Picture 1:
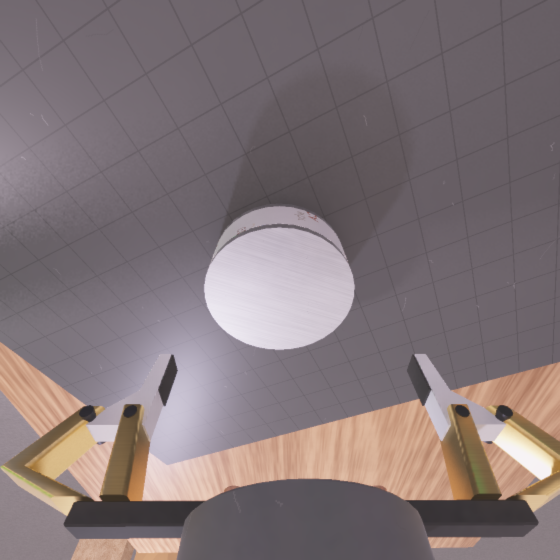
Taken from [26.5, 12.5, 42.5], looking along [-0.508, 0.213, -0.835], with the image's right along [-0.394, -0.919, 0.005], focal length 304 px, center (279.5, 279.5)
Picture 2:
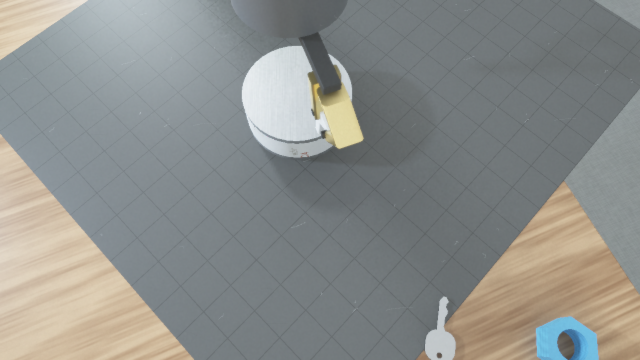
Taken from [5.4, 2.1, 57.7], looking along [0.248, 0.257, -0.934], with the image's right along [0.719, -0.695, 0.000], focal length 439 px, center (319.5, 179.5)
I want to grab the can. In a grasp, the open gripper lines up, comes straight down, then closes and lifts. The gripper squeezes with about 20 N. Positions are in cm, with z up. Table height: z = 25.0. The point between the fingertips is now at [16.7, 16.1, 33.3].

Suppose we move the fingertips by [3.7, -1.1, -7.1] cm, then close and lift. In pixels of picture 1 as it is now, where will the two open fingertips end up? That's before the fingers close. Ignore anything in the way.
[189, 218] and [371, 219]

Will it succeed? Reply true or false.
false
